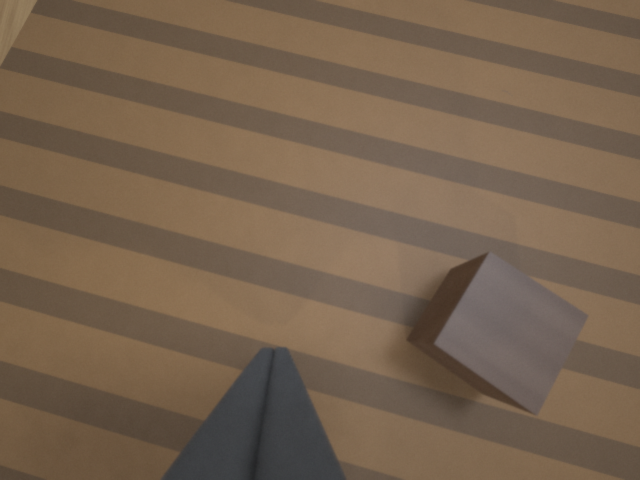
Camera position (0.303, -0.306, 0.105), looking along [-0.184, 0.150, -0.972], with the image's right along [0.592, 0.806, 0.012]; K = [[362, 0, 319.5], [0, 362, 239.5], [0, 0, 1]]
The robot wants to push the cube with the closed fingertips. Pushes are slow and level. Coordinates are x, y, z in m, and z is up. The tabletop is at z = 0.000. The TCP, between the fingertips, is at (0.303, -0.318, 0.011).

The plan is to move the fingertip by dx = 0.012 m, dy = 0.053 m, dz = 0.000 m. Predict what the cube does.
It slides, and turns clockwise by about 35° (seen from above).
